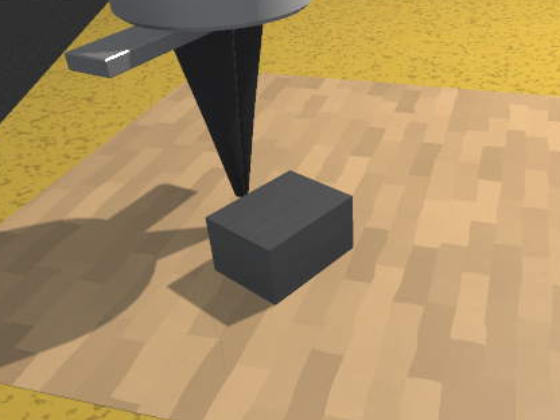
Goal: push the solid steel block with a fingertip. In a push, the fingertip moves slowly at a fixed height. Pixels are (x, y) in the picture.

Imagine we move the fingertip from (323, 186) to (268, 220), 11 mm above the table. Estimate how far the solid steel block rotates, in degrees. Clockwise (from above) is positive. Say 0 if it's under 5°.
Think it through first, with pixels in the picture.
In the picture, it goes mostly left.
The center of mass is at (283, 233).
The push's line passes above the center of mass.
Pushing left, above the center of mass, turns it counterclockwise.
Answer: -29
